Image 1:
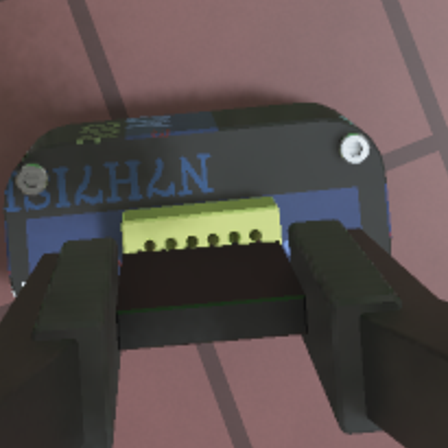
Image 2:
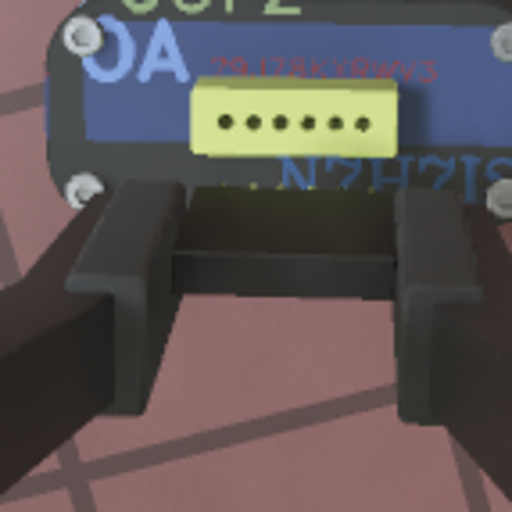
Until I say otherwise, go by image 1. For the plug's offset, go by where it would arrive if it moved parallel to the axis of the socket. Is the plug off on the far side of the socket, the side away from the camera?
No
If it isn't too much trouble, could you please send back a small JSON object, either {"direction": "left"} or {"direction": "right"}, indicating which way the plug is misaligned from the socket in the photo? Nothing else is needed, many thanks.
{"direction": "left"}
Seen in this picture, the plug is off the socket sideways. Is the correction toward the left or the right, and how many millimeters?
Toward the right, 0.6 mm
